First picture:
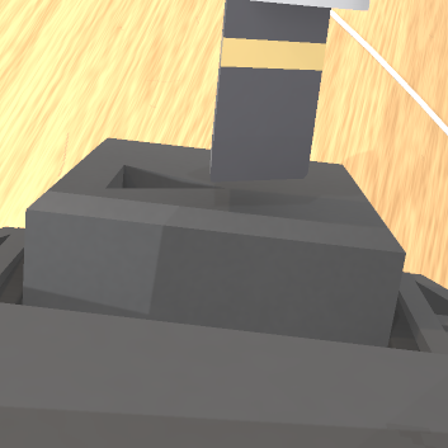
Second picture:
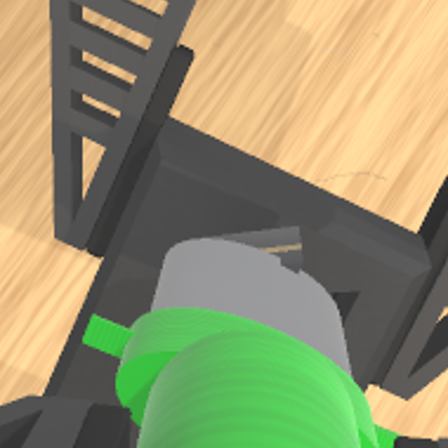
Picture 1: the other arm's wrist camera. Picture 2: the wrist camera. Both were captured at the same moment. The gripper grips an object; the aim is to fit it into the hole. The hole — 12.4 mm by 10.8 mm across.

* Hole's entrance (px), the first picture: (152,179)
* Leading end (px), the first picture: (242,172)
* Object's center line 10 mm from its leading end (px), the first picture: (255,56)
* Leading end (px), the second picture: (253,258)
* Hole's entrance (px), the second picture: (304,327)
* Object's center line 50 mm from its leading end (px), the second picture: (250,408)
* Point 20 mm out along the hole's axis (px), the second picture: (304,388)
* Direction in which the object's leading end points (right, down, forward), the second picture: [0.04, -0.35, 0.94]
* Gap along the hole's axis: 2.6 mm
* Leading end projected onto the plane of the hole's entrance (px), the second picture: (254,252)
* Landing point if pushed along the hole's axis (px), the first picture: (238,200)

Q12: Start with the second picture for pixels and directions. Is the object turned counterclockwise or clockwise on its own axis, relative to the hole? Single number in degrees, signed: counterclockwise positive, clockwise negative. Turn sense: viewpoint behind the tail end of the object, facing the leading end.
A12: 2

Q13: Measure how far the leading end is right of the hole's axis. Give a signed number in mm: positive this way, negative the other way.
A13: -5.8

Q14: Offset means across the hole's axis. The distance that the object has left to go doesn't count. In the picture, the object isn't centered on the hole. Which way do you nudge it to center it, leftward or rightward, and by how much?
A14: Rightward, 5.8 mm

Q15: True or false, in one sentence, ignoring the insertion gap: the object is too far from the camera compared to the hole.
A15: False, it is not too far from the camera.

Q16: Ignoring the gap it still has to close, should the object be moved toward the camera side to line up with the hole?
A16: No

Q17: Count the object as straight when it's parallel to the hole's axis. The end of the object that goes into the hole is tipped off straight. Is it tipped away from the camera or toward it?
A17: away

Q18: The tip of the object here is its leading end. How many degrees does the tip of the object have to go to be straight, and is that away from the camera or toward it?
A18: 2°, toward the camera
